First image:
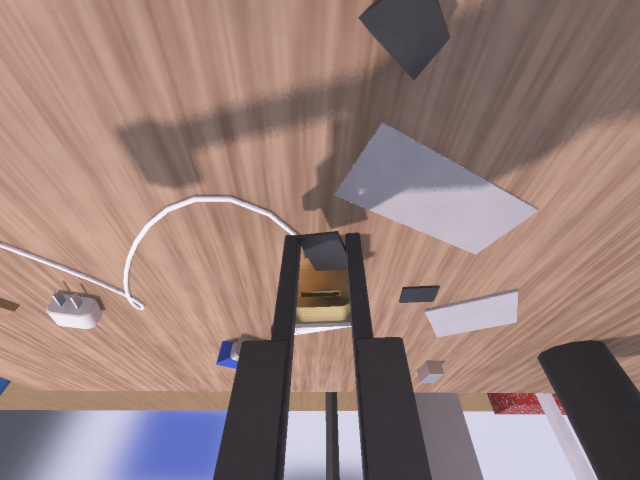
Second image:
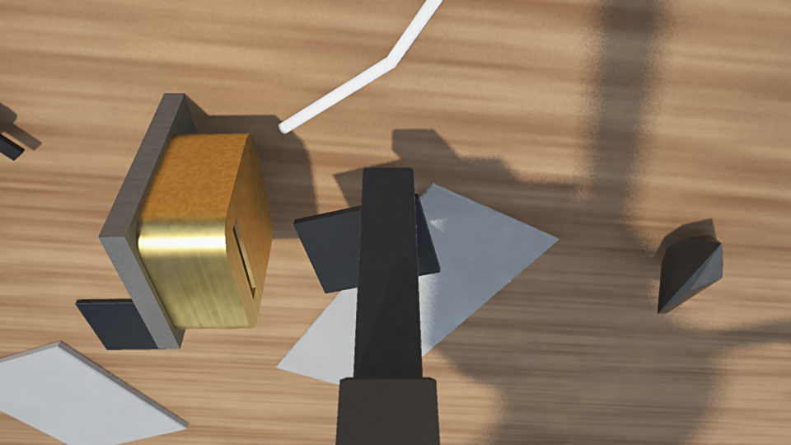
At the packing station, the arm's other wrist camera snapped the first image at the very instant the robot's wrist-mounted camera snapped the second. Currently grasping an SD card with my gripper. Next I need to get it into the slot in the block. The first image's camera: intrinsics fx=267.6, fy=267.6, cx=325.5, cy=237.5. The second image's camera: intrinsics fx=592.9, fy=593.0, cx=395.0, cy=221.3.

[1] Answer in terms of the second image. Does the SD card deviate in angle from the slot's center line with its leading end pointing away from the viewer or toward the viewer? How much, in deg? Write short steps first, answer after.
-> If it were straight, the SD card would be seen about 82° from end-on
It's seen about 71° from end-on
Its rear end leans 82 - 71 = 11° toward the viewer, so its leading end points away from the viewer
Answer: Away, 11 degrees
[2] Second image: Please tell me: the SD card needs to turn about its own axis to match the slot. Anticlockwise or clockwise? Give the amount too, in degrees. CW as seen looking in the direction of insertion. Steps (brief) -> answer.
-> Across its leading end, its midline runs from (293, 221) to (325, 291)
Matched to the slot, that would run from (292, 227) to (326, 285)
So it's rolled about 11° clockwise
Answer: Anticlockwise, 11 degrees
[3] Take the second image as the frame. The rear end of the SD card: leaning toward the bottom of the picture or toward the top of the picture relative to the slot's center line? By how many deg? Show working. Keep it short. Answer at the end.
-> Leading end at (310, 258)
30 mm back along its center line: (422, 235)
If it were straight, that would be at (425, 257)
The difference has a component of 21.0 px toward the top of the picture
At about 3.91 px/mm, that's 21.0 / 3.91 = 5.4 mm
Its rear end leans asin(5.4 / 30) = 10° that way, so its leading end points toward the bottom of the picture
Answer: Up, 10 degrees
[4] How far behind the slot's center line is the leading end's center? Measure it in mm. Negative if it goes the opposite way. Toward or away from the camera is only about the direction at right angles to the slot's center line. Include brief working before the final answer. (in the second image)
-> The second image: leading end at (310, 258), slot at (245, 260)
The first image: leading end at (334, 269), slot at (320, 293)
Let g be the gap along the axis, d the offset away from the second image's camera, and s the offset downward in the second image
s ≈ -0.6 mm
In the second image it looks 16.4 mm out along the axis: 0.97 g + 0.24 d = 16.4
In the first image it looks 10.5 mm across the axis (right is positive): 0.84 d + 0.55 s = 10.5
Solving: g = 13.7 mm, d = 12.9 mm
Answer: 12.9
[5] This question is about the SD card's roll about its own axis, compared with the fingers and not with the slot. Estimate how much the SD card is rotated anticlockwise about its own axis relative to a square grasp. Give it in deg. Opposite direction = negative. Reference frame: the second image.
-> -11
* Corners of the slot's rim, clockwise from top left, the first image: (301, 292), (339, 291), (339, 295), (300, 296)
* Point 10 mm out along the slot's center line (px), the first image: (319, 285)
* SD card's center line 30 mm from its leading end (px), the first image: (317, 236)
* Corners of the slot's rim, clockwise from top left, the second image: (236, 221), (255, 287), (253, 296), (233, 229)
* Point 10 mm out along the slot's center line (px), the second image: (287, 260)
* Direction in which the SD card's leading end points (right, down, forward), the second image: [-0.96, 0.20, 0.18]
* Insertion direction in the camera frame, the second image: [-1.00, 0.01, 0.00]
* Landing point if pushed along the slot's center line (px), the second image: (257, 258)
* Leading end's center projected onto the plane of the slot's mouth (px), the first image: (334, 281)
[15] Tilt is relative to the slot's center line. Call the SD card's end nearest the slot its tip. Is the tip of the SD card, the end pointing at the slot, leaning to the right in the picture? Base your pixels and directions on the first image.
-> Yes
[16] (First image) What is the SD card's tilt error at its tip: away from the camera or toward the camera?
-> The tip is off by 2° toward the camera.
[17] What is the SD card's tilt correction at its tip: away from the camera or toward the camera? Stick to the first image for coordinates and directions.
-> The tip needs 2° away from the camera.
